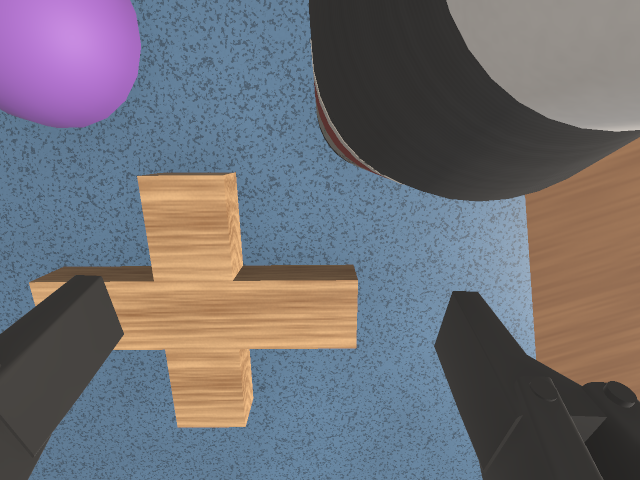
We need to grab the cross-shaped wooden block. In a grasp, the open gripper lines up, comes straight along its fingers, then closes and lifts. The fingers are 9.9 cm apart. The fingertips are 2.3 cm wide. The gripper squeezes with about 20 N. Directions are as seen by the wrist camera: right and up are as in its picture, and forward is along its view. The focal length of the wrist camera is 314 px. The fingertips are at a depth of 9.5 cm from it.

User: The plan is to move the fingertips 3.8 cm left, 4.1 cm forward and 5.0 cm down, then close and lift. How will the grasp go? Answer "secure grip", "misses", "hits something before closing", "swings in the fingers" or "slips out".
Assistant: secure grip
